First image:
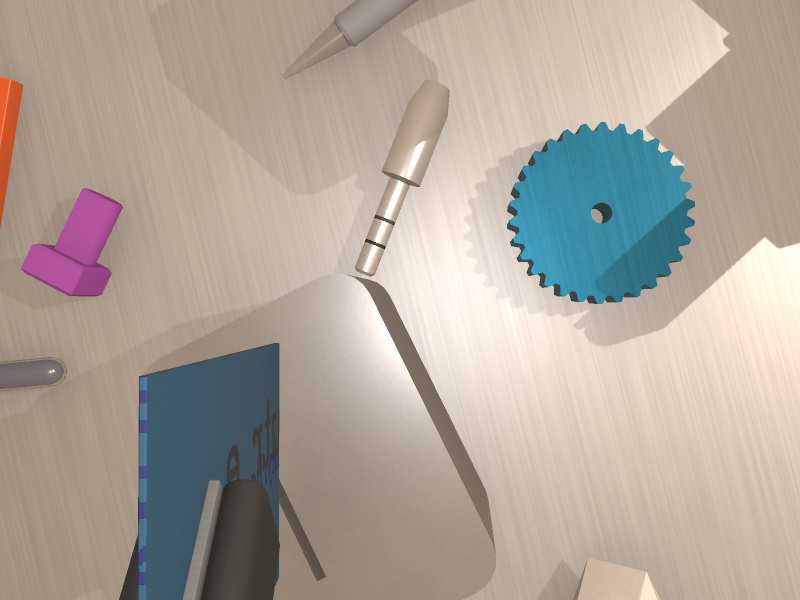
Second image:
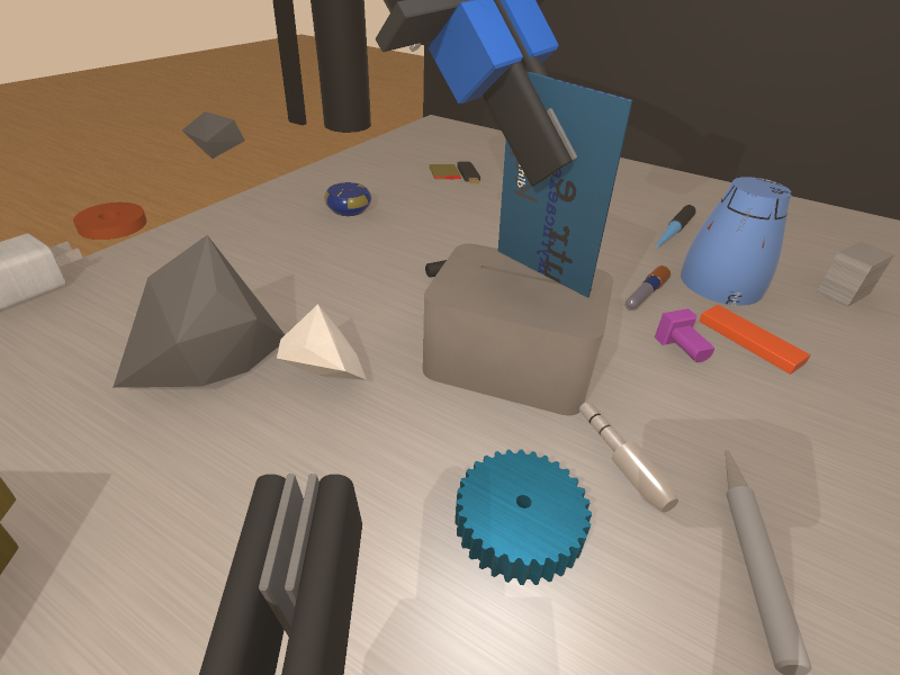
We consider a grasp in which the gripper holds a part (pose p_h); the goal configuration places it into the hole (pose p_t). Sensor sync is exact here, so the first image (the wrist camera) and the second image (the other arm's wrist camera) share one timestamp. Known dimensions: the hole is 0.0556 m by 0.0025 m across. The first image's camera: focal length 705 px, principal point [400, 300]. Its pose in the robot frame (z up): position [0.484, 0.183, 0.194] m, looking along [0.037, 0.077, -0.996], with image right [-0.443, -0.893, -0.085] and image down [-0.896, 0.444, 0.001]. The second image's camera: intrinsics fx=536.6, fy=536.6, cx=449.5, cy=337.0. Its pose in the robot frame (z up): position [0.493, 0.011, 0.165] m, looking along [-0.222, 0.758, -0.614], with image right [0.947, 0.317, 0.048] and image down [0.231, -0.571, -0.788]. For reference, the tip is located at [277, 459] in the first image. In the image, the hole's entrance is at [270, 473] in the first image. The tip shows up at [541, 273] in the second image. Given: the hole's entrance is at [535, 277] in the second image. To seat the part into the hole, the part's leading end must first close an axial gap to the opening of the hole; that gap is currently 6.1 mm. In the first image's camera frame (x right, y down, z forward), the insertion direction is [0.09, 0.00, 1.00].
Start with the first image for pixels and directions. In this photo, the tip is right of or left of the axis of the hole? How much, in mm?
right, 3.2 mm
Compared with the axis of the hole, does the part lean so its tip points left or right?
left
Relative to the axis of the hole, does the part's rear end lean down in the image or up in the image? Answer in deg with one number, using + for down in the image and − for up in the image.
-1
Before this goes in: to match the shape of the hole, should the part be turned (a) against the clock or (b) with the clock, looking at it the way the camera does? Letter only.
a
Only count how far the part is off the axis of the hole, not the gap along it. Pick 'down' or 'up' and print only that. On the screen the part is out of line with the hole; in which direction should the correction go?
down
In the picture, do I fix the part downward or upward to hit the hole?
Fix it downward in the picture.
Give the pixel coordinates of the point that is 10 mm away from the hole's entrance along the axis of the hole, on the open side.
[259, 484]
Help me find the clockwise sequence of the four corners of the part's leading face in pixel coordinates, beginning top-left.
[275, 348], [279, 348], [279, 571], [275, 571]
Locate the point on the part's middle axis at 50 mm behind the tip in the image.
[223, 524]
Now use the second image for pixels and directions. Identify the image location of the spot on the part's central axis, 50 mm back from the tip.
[554, 174]
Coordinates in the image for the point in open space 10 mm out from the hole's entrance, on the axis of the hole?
[538, 260]
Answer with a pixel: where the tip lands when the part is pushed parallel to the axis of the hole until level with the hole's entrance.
[539, 284]
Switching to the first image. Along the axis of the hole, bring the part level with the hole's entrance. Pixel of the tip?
[284, 453]
